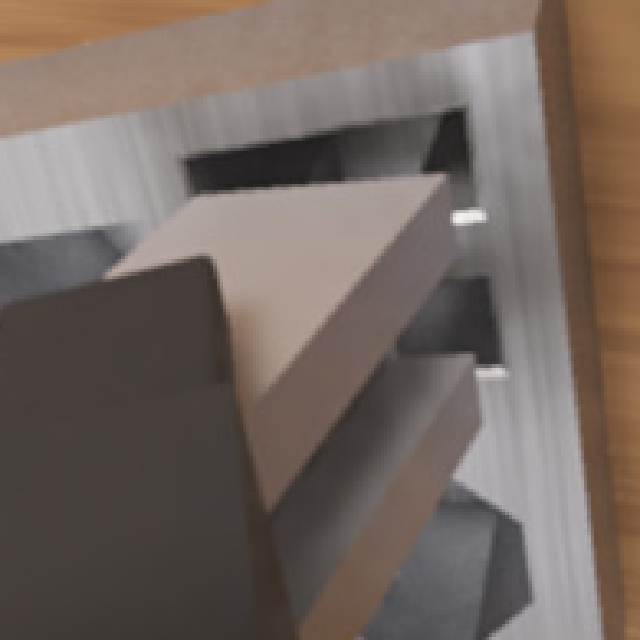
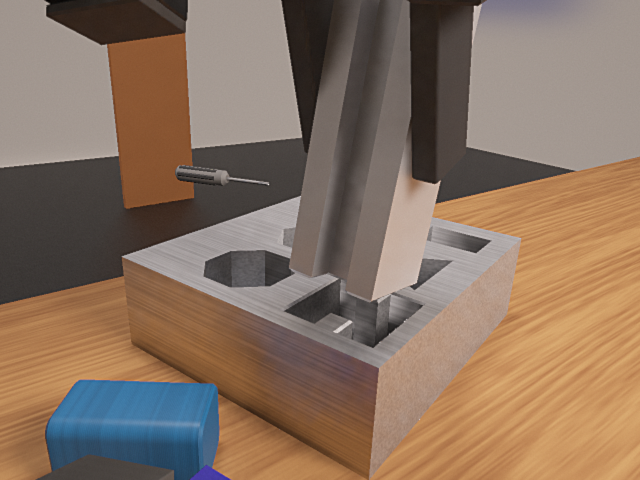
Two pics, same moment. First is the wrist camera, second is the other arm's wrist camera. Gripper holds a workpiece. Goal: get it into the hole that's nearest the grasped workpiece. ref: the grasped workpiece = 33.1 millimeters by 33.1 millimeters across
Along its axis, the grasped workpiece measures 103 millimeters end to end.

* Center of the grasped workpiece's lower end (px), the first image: (341, 304)
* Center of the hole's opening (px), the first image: (342, 266)
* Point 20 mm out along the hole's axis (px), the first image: (311, 338)
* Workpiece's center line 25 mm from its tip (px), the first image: (260, 403)
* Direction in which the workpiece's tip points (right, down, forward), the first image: [0.51, -0.56, 0.65]
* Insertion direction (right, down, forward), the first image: [0.34, -0.59, 0.73]
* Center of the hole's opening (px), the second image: (354, 306)
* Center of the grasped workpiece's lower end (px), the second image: (353, 278)
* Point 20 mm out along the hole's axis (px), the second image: (358, 255)
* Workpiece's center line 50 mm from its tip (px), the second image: (382, 136)
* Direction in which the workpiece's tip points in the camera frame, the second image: [-0.17, 0.95, 0.24]
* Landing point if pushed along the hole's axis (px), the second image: (351, 308)
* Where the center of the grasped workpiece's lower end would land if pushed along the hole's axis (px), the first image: (359, 262)
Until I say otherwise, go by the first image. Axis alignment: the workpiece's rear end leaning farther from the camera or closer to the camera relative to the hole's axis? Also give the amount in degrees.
Farther, 3°
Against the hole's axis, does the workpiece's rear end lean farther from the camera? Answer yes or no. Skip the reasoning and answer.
Yes
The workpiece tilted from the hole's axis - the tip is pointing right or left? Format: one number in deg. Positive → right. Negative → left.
10
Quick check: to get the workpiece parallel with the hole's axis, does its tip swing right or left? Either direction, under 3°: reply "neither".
Left
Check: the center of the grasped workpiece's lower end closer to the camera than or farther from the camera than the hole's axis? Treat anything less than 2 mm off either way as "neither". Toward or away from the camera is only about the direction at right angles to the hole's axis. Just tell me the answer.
neither
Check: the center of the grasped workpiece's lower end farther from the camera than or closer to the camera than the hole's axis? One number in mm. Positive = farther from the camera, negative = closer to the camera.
-1
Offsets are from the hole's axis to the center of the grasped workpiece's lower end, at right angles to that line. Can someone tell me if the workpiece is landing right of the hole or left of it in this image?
It's landing right of it.
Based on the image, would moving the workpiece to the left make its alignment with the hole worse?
No
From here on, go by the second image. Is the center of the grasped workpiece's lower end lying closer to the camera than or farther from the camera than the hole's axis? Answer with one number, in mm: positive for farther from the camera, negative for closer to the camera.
-2
